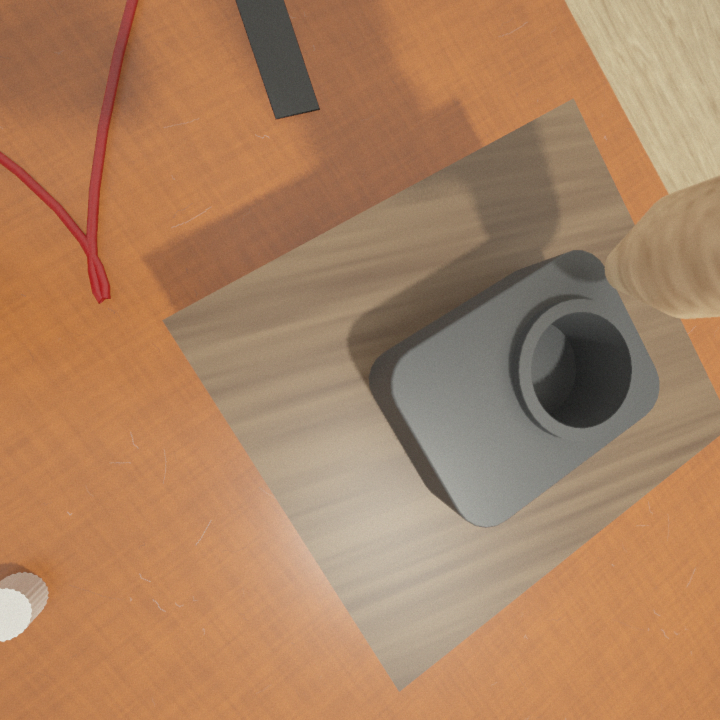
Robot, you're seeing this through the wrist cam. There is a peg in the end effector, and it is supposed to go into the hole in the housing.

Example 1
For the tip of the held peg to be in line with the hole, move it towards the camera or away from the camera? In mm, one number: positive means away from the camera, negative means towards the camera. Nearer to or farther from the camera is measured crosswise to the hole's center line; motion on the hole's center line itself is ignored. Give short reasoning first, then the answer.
Tip at (622, 269), hole at (582, 370)
Gap along the axis ≈ 4.2 mm
Pushed straight in, it lands at (611, 272)
Its miss has a component of 38.1 px away from the camera
Scale that way ≈ 2.95 px/mm
Offset = 38.1 / 2.95 = 12.9 mm
Final answer: -12.9
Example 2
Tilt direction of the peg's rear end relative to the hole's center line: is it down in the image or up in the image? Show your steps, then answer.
Tip at (622, 269)
20 mm back along its center line: (693, 254)
If it were straight, that would be at (690, 251)
The difference has a component of 2.5 px down in the image
At about 4.22 px/mm, that's 2.5 / 4.22 = 0.6 mm
Its rear end leans asin(0.6 / 20) = 2° that way, so its tip points up in the image
Final answer: Down
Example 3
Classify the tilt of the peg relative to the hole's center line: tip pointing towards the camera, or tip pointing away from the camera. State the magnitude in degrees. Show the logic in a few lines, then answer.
Tip at (622, 269)
20 mm back along its center line: (693, 254)
If it were straight, that would be at (690, 251)
The difference has a component of 2.0 px away from the camera
At about 3.4 px/mm, that's 2.0 / 3.4 = 0.6 mm
Its rear end leans asin(0.6 / 20) = 2° that way, so its tip points towards the camera
Final answer: Towards, 2°
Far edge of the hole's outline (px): (631, 362)
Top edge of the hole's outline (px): (576, 312)
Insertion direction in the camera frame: [-0.21, 0.00, 0.98]
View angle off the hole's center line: 40°
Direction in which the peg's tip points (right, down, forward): [-0.25, -0.03, 0.97]
